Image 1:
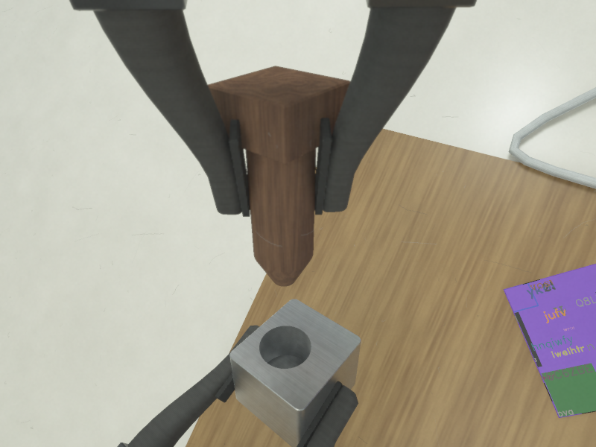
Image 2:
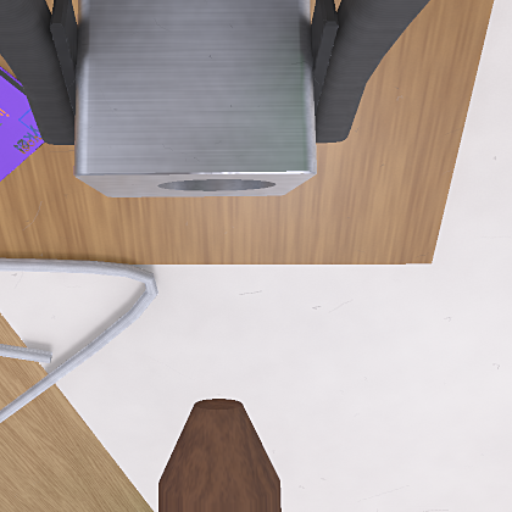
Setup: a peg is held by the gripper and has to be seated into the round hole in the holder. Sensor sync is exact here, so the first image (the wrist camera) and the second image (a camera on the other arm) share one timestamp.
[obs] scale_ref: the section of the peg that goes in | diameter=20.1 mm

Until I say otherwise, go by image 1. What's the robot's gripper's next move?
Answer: It's lined up and straight, so guide it straight in.
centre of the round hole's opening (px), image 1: x=285, y=346
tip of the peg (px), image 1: x=284, y=278
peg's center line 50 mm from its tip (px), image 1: x=280, y=147
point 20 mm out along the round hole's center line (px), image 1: x=284, y=311
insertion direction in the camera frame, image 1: [0.00, 0.83, 0.56]
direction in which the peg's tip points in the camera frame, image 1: [0.00, 0.83, 0.56]
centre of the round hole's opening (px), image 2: x=216, y=185
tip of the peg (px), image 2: x=218, y=404
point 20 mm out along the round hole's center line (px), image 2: x=218, y=300
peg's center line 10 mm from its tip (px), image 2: x=219, y=467
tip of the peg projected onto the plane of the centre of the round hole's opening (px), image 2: x=215, y=185
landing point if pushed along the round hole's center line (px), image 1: x=285, y=346
